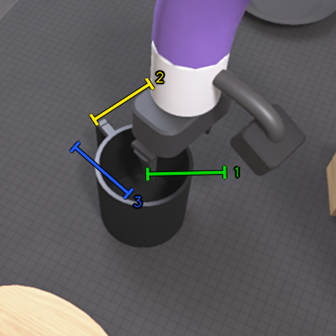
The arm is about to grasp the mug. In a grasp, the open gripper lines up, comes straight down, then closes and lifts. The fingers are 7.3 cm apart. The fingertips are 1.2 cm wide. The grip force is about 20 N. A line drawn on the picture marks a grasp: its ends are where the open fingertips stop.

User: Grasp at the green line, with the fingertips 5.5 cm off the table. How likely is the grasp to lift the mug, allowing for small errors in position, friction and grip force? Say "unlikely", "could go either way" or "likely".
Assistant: likely
